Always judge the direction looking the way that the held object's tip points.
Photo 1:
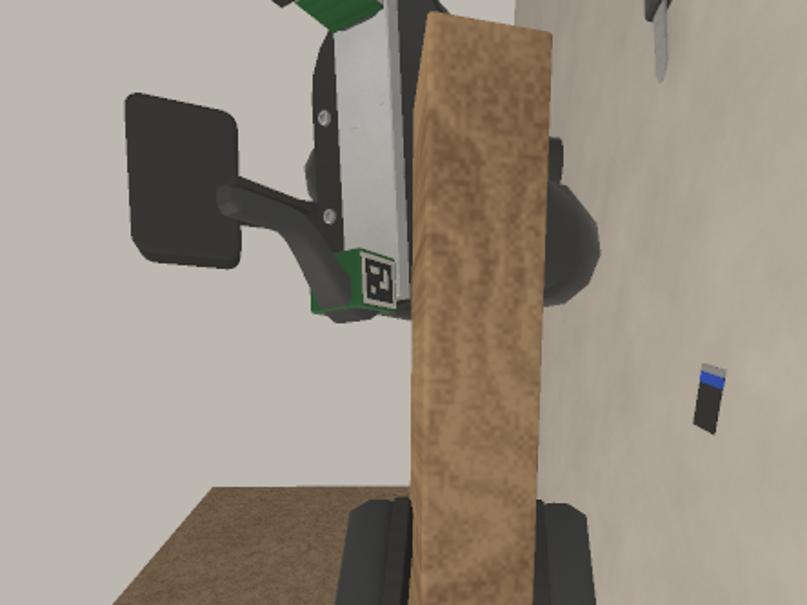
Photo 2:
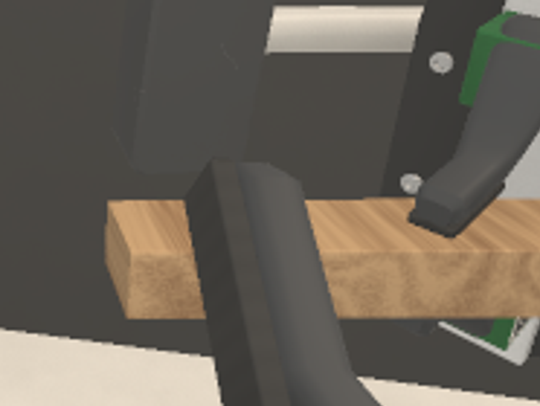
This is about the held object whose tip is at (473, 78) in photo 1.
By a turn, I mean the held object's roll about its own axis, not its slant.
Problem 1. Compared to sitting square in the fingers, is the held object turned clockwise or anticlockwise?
Clockwise
